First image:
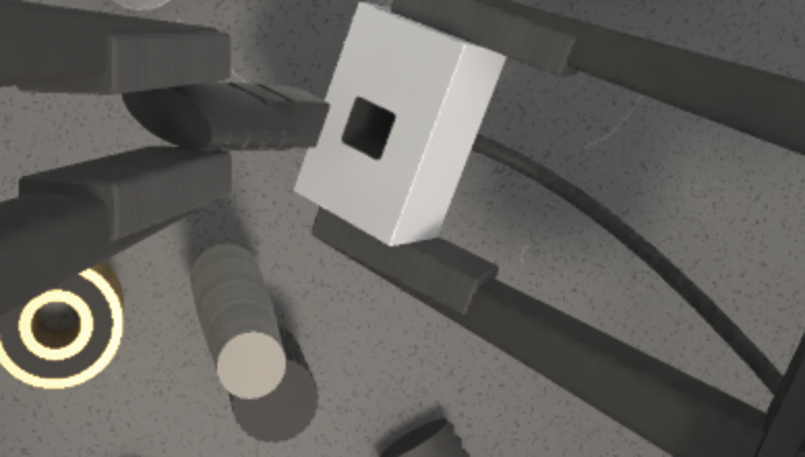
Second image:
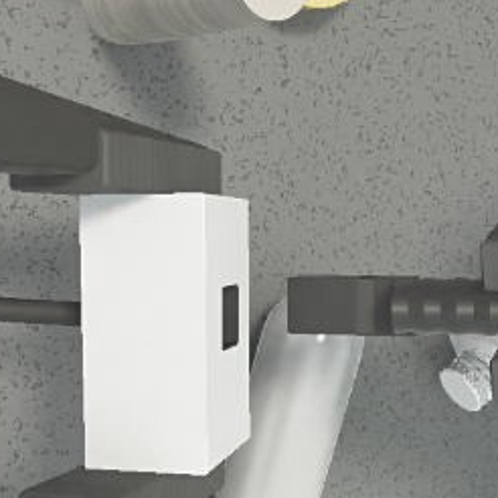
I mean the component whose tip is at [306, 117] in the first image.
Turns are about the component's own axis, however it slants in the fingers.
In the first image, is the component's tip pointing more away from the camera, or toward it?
Away

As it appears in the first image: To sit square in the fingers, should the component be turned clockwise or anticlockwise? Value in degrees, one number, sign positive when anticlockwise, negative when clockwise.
19.0

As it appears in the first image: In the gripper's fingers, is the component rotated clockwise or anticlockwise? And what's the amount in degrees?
Clockwise, 19.0 degrees
